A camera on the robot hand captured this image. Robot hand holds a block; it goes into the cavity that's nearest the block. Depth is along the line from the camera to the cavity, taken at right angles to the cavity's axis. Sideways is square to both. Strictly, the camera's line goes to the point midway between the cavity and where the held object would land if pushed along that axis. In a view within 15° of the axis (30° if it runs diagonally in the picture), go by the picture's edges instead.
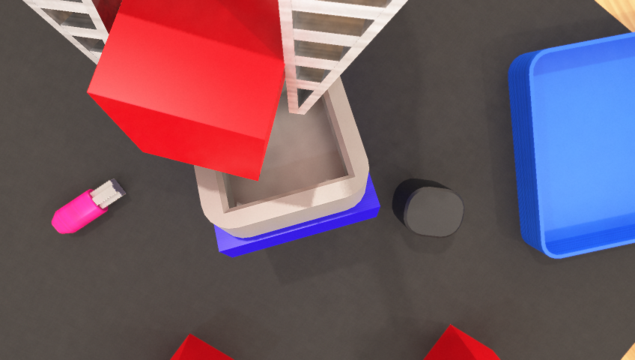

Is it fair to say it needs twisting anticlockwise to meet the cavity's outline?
Yes

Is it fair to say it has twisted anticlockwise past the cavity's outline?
No

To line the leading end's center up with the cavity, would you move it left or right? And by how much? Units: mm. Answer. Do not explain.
15.2 mm right

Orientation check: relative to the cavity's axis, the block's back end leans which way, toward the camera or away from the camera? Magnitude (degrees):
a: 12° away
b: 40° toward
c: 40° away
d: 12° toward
d

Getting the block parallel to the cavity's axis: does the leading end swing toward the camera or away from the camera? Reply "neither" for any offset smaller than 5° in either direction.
toward

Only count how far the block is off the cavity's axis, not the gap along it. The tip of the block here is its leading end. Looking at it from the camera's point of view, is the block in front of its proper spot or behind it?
behind

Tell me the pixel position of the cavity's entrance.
[274, 135]

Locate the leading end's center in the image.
[217, 114]

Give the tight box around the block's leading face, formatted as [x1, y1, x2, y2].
[142, 49, 284, 181]

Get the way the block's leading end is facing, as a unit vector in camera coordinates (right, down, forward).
[-0.18, 0.19, 0.96]

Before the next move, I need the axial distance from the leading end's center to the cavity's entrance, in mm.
13.4

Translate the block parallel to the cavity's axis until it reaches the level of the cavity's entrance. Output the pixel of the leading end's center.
[227, 129]

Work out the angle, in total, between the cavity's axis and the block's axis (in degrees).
15
